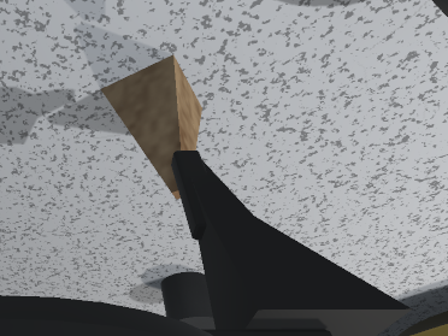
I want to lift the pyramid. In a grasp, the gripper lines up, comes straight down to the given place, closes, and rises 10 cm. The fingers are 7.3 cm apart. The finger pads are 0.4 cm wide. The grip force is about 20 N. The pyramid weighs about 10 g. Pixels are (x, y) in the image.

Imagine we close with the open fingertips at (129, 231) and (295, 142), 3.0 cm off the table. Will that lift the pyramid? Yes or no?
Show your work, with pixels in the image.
Way in: clear.
Between the pads: nothing. They close 1.5 cm to the side of it.
Answer: No
